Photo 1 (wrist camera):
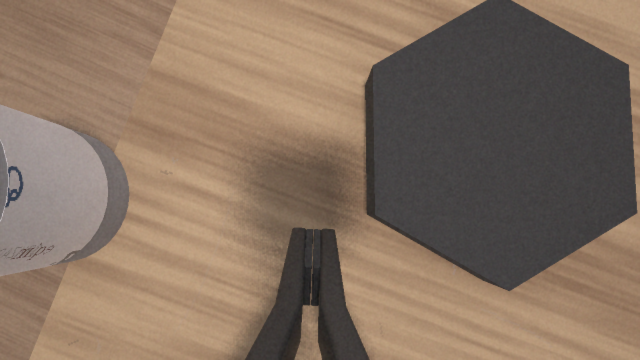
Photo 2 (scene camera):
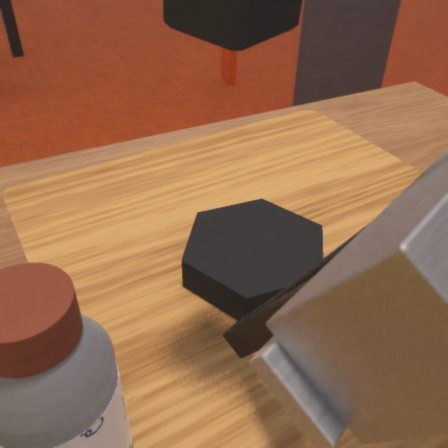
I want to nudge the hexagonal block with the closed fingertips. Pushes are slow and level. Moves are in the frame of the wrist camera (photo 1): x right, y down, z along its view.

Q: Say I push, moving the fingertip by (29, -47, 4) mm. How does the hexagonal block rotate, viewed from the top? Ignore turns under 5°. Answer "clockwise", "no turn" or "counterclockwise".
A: clockwise

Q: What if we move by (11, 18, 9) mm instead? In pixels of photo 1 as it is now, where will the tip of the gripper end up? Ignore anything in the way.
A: (350, 300)

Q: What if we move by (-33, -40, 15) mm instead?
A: (211, 116)
